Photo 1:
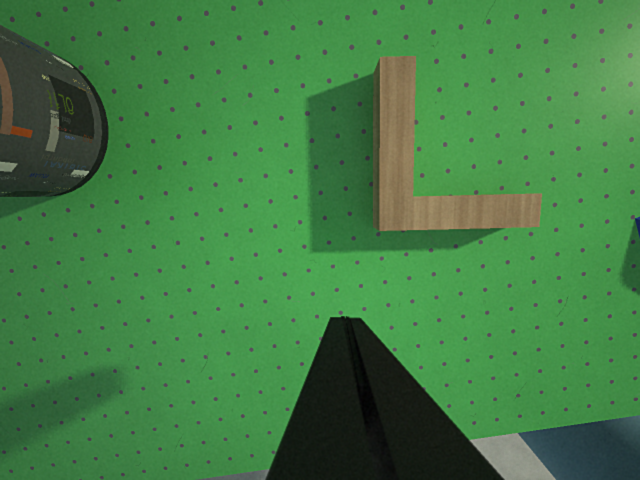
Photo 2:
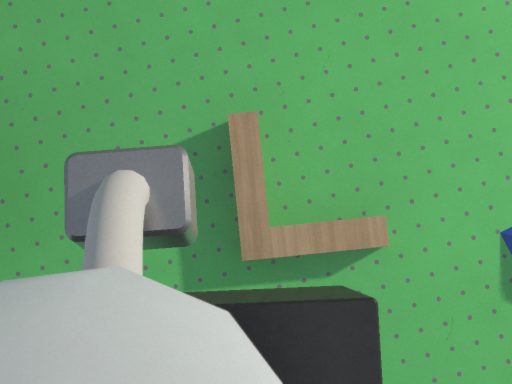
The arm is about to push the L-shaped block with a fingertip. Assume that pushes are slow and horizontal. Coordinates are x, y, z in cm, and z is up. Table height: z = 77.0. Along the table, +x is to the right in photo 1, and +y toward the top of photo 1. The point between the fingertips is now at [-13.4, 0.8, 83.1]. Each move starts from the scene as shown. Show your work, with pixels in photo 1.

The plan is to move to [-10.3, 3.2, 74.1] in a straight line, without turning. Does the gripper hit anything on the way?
Path of the gripper's tip: [344, 335] to [381, 236]
Height above the table: 6.1 cm to -2.9 cm
After 6.7 cm, a finger hits the table at [372, 269].
Answer: Yes

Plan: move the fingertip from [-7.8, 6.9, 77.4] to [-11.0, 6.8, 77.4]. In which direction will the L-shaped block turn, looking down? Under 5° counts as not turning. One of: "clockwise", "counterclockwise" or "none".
Center of mass: [425, 177]
Path: [444, 175] to [383, 176]
Looking along the push, its line passes 0.1 cm right of the center of mass.
That leaves almost no lever to turn it.
Answer: none

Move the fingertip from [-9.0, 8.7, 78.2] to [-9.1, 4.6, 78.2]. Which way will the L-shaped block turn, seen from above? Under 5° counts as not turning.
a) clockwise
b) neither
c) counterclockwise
Center of mass: [425, 177]
Path: [429, 136] to [421, 220]
Looking along the push, its line passes 0.1 cm right of the center of mass.
That leaves almost no lever to turn it.
Answer: b
